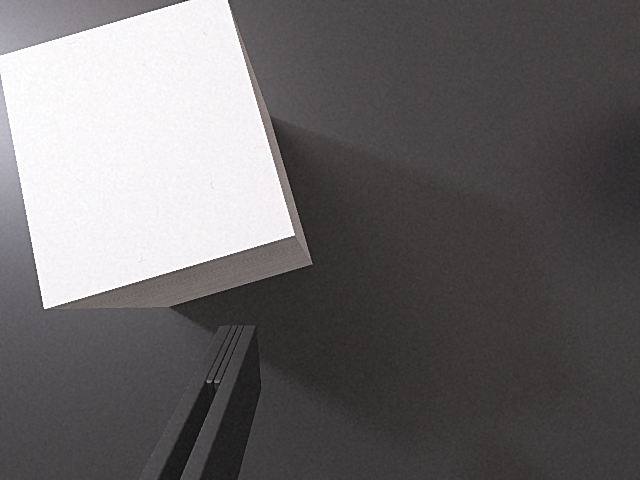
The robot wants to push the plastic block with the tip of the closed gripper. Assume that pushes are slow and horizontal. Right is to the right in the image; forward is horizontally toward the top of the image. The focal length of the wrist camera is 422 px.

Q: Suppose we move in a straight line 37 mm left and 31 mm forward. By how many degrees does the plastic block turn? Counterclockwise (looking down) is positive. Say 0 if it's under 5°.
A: -32

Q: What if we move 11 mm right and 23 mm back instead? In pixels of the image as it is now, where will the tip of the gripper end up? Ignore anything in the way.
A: (283, 456)

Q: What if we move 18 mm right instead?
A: (313, 358)

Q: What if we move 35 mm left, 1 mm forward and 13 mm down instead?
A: (128, 345)

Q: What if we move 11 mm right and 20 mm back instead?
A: (286, 446)
